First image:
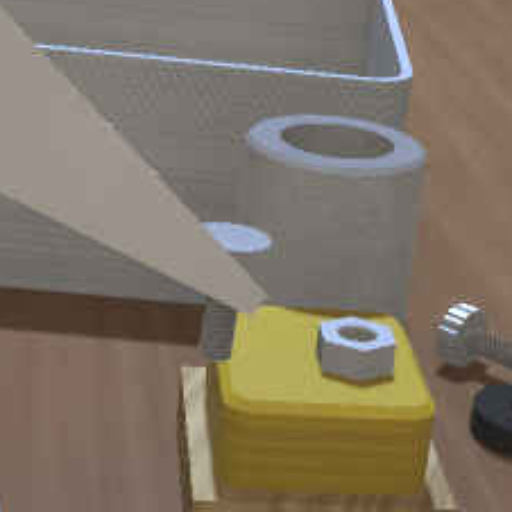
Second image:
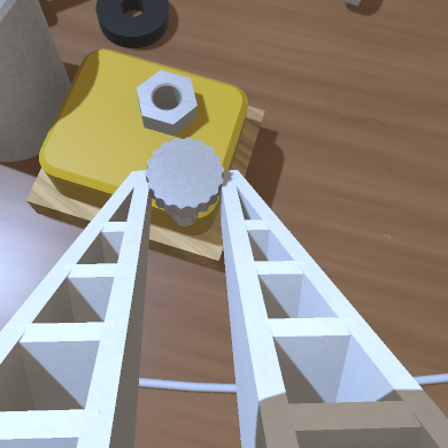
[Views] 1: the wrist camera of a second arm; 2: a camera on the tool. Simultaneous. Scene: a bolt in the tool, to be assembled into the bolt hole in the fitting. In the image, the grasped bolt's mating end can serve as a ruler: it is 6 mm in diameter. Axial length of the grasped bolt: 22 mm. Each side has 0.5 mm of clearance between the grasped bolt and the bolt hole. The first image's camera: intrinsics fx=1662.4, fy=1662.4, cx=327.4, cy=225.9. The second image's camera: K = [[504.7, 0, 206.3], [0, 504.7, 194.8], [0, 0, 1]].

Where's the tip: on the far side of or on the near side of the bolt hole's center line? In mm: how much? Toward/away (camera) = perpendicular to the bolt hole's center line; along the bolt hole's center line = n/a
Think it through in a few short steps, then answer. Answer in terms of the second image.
The second image: tip at [184, 214], bolt hole at [166, 96]
The first image: tip at [214, 355], bolt hole at [357, 333]
Let g be the gap along the axis, d the offset away from the second image's camera, and s the offset to the right in the second image
s ≈ 2.8 mm
In the second image it looks -26.0 mm out along the axis: 0.52 g + 0.85 d - 0.02 s = -26.0
In the first image it looks -7.1 mm out along the axis: 0.92 g + 0.21 d - 0.34 s = -7.1
Solving: g = 0.3 mm, d = -30.7 mm
Answer: 30.7 mm to the near side
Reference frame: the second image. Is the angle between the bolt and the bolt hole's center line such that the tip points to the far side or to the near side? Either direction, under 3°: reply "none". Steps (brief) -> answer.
Tip at [184, 214]
20 mm back along its center line: [184, 177]
If it were straight, that would be at [184, 181]
The difference has a component of 3.9 px to the far side
At about 4.96 px/mm, that's 3.9 / 4.96 = 0.8 mm
Its upper end leans asin(0.8 / 20) = 2° that way, so its tip points to the near side
Answer: none
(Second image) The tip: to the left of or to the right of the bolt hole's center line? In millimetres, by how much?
2.8 mm right
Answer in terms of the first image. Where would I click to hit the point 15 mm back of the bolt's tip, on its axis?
[225, 276]
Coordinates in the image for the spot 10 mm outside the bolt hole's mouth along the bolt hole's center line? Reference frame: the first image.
[363, 283]
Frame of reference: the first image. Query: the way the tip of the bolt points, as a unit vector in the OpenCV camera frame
[-0.15, 0.93, 0.33]
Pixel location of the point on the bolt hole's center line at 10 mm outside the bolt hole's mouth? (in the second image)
[165, 73]
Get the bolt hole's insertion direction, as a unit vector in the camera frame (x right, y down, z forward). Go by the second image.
[-0.04, 0.34, 0.94]
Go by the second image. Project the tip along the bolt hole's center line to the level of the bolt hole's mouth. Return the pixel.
[184, 214]
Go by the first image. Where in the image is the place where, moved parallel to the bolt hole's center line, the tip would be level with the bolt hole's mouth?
[214, 356]
